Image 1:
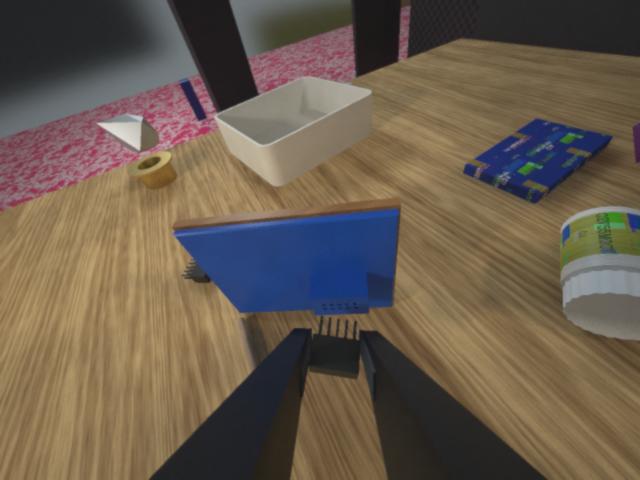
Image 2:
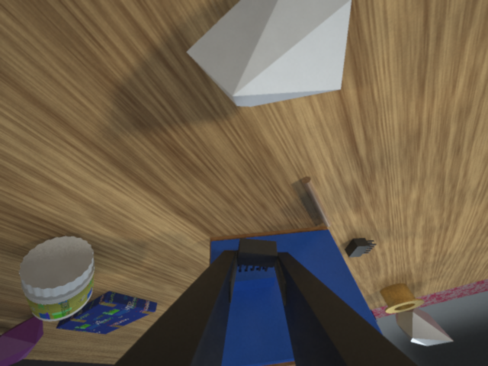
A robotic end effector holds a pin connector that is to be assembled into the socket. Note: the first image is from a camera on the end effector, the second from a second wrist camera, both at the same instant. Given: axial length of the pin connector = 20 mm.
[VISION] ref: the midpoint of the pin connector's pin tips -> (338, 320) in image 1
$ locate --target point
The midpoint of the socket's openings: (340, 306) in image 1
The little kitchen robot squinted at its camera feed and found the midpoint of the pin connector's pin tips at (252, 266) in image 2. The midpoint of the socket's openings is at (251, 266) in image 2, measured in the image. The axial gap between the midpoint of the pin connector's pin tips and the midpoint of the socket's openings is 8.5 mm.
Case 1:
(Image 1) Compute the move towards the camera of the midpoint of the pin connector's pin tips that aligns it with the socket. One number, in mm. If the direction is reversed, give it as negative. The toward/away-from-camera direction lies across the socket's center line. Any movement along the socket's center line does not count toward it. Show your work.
Image 1: leading end at (338, 320), socket at (340, 306)
Image 2: leading end at (252, 266), socket at (251, 266)
Let g be the gap along the axis, d the offset away from image 1's camera, and s the offset to the right in image 1
s ≈ -0.7 mm
In image 1 it looks 5.7 mm out along the axis: 0.89 g + 0.46 d = 5.7
In image 2 it looks 0.0 mm out along the axis: 0.43 g + 0.9 d - 0.05 s = 0.0
Solving: g = 8.5 mm, d = -4.1 mm
Final answer: -4.1
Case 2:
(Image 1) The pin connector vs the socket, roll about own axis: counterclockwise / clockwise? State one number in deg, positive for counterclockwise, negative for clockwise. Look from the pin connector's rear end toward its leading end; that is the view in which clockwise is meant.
-9
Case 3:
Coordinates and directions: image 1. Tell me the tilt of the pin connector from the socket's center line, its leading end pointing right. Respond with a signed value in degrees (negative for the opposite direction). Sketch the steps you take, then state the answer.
Leading end at (338, 320)
20 mm back along its center line: (333, 372)
If it were straight, that would be at (339, 372)
The difference has a component of 6.1 px left
At about 2.71 px/mm, that's 6.1 / 2.71 = 2.3 mm
Its rear end leans asin(2.3 / 20) = 7° that way, so its leading end points right
Final answer: +7
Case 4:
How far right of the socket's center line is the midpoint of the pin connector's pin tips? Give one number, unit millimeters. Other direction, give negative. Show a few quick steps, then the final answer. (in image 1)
Leading end at (338, 320), socket at (340, 306)
Gap along the axis ≈ 8.5 mm
Pushed straight in, it lands at (338, 302)
Its miss has a component of 1.6 px left
Scale that way ≈ 2.23 px/mm
Offset = 1.6 / 2.23 = 0.7 mm
Final answer: -0.7
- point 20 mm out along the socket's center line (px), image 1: (340, 352)
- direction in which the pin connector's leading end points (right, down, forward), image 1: [0.15, -0.74, 0.65]
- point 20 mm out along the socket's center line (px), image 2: (251, 248)
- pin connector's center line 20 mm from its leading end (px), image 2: (258, 246)
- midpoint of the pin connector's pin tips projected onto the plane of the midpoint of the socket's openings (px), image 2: (252, 273)
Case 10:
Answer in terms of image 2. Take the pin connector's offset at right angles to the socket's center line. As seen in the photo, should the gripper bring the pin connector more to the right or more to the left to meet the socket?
It should bring it more to the left.
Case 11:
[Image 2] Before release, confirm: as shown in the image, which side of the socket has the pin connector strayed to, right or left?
Right
